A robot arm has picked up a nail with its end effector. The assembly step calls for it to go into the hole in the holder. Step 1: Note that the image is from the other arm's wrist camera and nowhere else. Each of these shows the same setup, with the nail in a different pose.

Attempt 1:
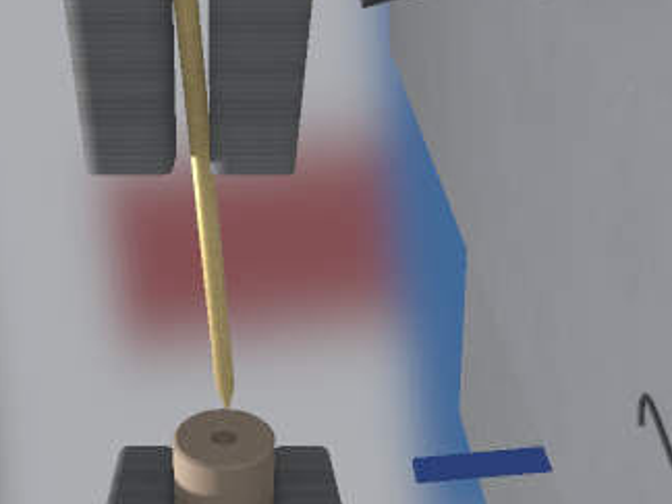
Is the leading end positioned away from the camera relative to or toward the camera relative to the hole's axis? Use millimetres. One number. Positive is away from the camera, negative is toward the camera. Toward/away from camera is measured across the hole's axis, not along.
-2.5
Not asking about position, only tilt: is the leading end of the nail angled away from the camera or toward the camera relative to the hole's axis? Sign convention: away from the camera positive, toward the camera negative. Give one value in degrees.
2.6
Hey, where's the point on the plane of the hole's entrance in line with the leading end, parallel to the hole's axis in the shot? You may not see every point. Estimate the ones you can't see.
[227, 448]
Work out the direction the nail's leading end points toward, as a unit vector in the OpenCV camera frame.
[0.08, 0.84, 0.54]
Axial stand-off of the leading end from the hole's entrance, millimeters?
5.7 mm

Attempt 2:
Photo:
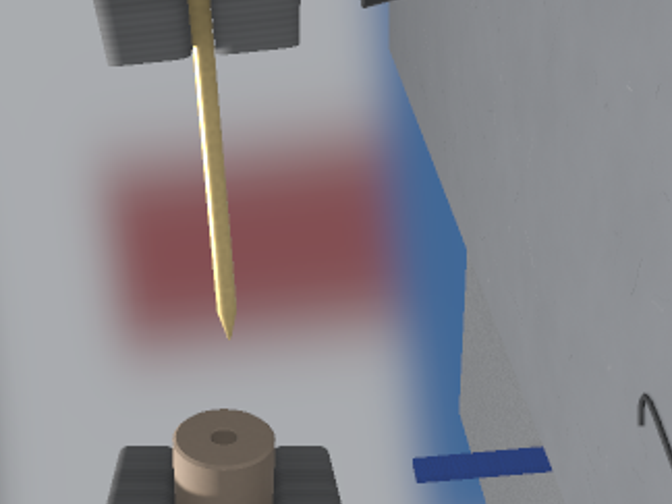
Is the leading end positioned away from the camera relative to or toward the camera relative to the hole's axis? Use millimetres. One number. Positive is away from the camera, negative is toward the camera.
-3.2
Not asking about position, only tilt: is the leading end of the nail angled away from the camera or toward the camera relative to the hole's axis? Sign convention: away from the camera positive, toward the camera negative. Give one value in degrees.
-10.6
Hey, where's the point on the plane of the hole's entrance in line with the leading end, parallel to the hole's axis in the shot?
[229, 451]
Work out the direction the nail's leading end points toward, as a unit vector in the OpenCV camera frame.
[0.09, 0.94, 0.33]
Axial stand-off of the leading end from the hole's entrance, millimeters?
15.6 mm

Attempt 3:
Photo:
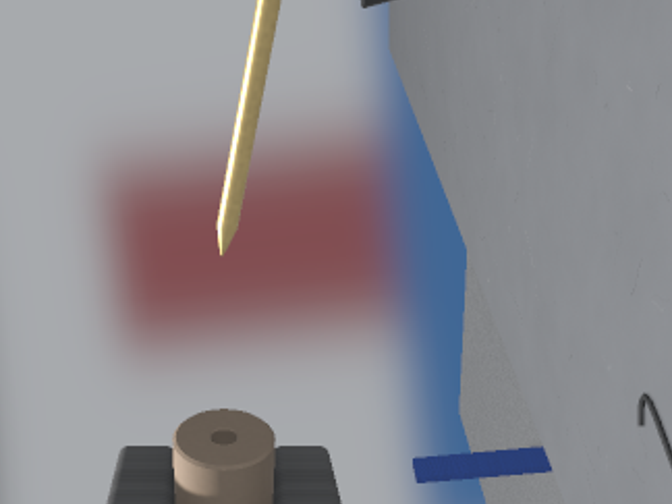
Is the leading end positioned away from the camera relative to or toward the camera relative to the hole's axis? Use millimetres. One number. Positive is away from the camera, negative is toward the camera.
-3.3
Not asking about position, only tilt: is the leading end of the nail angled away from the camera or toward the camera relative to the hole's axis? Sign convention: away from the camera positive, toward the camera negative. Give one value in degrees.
0.3
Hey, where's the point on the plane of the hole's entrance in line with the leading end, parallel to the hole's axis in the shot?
[222, 451]
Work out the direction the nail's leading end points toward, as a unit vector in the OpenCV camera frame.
[-0.17, 0.85, 0.50]
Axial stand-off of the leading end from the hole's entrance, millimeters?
25.9 mm

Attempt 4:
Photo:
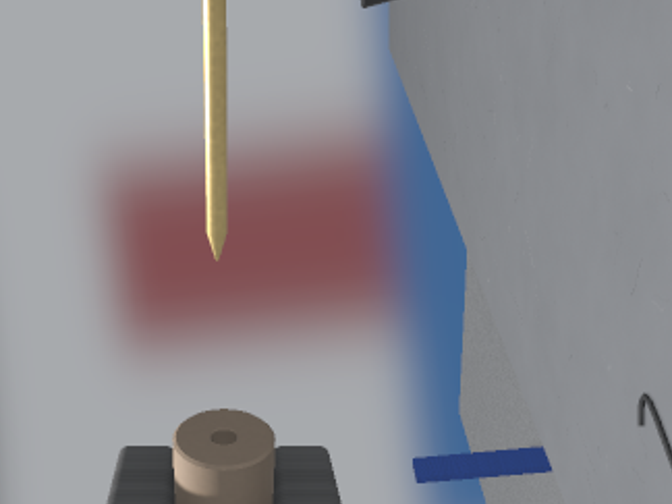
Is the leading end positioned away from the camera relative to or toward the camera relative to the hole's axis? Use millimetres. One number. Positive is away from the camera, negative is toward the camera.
-1.7
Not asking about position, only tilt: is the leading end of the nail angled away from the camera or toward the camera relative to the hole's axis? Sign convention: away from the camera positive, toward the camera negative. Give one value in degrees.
2.1
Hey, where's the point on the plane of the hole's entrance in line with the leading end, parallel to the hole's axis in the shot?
[218, 444]
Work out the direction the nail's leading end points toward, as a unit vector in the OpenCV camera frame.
[0.01, 0.84, 0.54]
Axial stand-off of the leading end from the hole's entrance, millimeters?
24.7 mm
